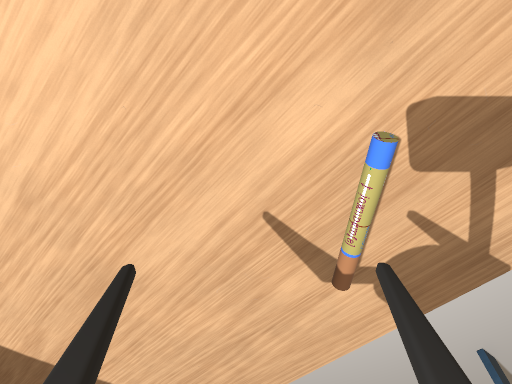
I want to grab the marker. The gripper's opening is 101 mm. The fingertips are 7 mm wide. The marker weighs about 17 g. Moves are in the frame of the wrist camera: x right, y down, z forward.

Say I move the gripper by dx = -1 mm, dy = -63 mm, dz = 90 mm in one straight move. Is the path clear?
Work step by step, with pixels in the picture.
Path of the gripper's tip: (255, 268) to (255, 146)
Height above the table: 103 mm to -6 mm
After 104 mm, a finger hits the table at (179, 154).
Answer: No

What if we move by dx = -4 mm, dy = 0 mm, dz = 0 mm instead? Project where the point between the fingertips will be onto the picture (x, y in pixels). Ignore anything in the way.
(245, 268)

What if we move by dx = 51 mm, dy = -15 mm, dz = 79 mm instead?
(333, 218)
